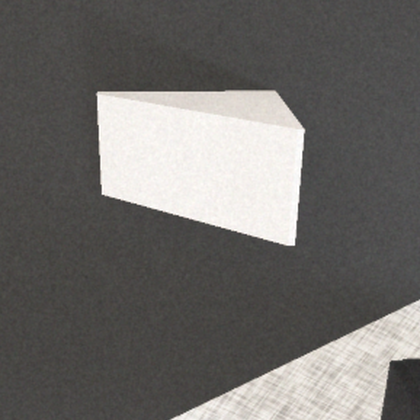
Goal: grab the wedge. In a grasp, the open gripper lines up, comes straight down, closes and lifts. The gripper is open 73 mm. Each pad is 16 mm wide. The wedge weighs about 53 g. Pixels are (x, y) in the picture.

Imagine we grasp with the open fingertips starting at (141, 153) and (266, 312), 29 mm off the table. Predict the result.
It slips out of the fingers as they lift.
